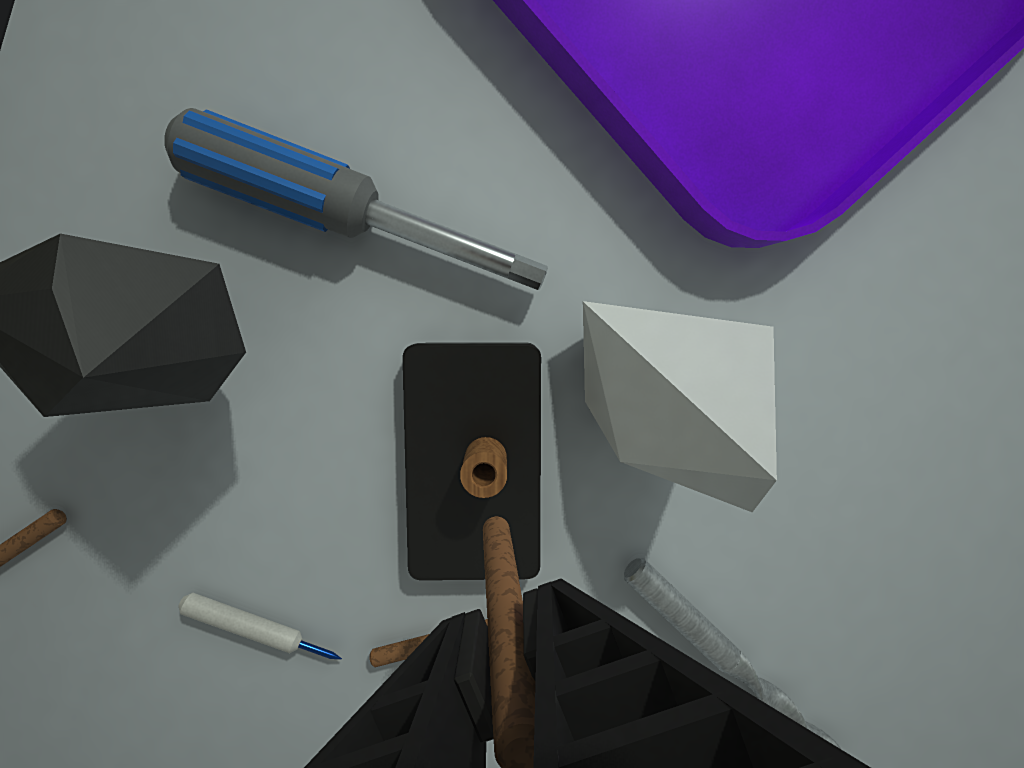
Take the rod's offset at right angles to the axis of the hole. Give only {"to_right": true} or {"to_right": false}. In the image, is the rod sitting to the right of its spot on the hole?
{"to_right": true}
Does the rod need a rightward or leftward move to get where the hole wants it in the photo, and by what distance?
Leftward, 3.8 mm
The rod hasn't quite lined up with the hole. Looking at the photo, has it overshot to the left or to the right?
It has overshot to the right.
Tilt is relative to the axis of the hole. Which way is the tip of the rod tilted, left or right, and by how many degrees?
Left, 2.9 degrees
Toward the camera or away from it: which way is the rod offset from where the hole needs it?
Away
